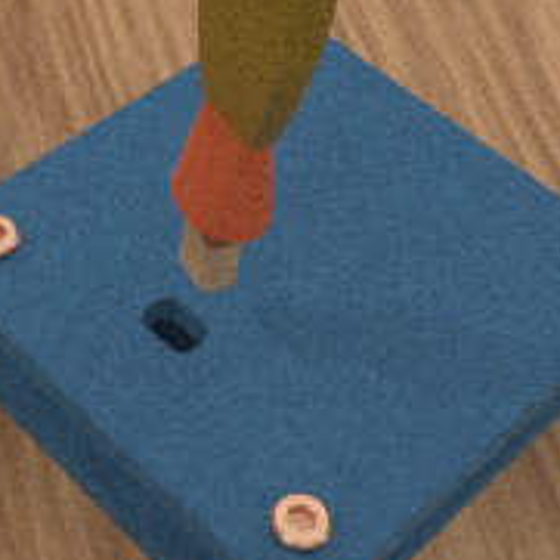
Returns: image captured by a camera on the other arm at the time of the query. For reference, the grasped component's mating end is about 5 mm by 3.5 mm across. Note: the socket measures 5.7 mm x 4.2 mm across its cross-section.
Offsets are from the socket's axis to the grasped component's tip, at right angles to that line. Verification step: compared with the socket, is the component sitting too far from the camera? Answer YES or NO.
YES

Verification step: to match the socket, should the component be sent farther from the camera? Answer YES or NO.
NO

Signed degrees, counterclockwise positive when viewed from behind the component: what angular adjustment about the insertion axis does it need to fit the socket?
+15.6

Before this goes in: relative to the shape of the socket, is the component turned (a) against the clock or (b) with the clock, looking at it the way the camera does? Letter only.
b

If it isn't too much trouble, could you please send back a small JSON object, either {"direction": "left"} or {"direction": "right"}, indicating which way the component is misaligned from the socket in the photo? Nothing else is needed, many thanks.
{"direction": "right"}

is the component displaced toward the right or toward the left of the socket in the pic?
toward the right

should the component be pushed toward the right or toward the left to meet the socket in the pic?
toward the left
